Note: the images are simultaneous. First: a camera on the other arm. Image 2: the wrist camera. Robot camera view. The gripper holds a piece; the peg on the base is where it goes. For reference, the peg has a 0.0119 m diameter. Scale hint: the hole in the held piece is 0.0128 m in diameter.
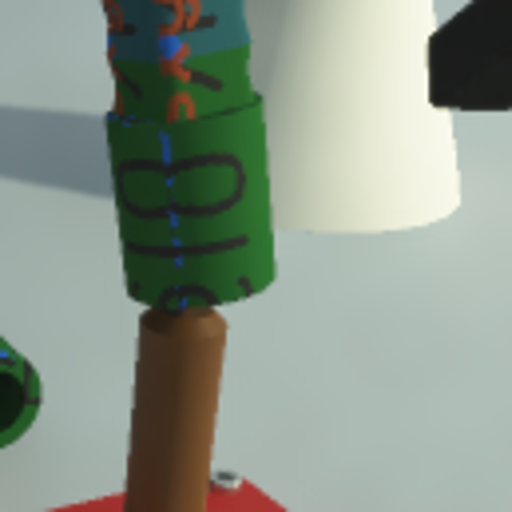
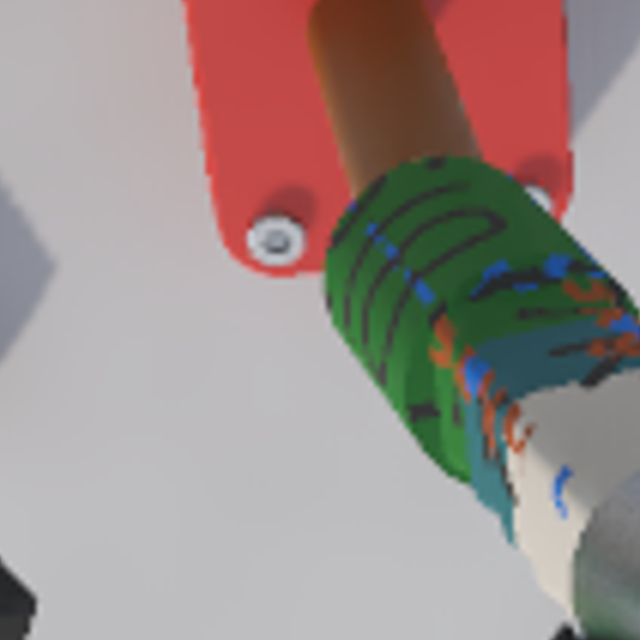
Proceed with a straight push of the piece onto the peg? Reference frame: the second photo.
No. Tilt the piece's back end 10 degrees left and 6 degrees farther from the camera, pivoting on its leading end. Move the piece 0.9 mm right and 1.7 mm closer to the camera. Then push it straight on.
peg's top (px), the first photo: (185, 307)
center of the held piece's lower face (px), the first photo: (201, 284)
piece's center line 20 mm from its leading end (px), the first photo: (186, 131)
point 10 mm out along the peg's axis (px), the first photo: (192, 235)
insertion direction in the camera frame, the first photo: [-0.07, 0.87, 0.50]
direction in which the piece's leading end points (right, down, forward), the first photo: [0.12, 0.89, 0.44]
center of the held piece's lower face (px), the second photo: (437, 268)
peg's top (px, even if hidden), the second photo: (435, 228)
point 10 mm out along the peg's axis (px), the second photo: (456, 290)
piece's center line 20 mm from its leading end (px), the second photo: (516, 361)
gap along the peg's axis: 3.2 mm
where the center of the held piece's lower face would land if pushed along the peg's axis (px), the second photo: (431, 248)
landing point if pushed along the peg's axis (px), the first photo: (198, 306)
